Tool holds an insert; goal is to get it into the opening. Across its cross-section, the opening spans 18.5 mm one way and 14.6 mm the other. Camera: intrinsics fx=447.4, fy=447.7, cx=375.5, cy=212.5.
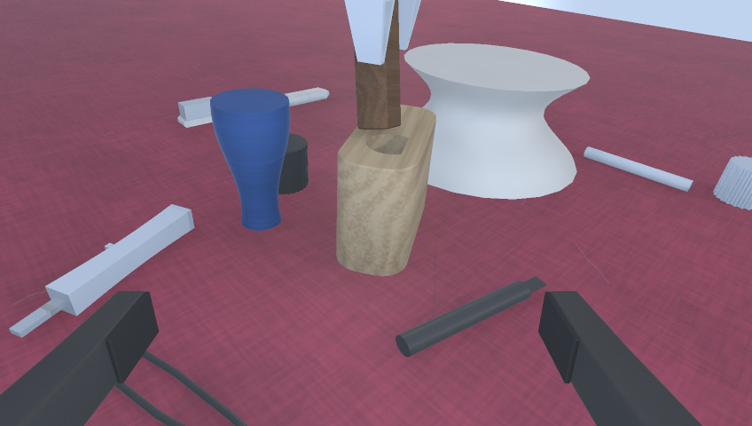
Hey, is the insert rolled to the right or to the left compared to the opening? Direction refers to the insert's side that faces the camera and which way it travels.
Left

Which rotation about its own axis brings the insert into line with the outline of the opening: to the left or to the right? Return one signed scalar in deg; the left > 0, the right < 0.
-7

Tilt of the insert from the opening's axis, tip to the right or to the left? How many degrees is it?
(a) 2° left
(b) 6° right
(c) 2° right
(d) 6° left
b

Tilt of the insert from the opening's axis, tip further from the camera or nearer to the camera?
Nearer

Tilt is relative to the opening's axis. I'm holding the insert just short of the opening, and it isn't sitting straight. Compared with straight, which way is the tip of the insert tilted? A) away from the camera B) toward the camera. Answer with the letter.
B

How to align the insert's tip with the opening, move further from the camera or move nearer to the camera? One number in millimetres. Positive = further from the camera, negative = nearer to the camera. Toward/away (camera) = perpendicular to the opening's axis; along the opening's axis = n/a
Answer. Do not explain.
-7.9

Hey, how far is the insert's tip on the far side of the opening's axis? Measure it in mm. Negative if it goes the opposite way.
+7.9
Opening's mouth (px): (391, 143)
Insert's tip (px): (381, 127)
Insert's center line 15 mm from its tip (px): (380, 86)
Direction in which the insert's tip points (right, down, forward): [0.04, 0.97, 0.26]
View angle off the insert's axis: 86°
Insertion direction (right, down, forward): [-0.06, 0.84, 0.53]
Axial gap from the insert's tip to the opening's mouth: 2.8 mm
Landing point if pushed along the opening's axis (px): (381, 134)
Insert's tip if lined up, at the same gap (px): (391, 136)
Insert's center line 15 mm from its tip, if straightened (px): (384, 88)
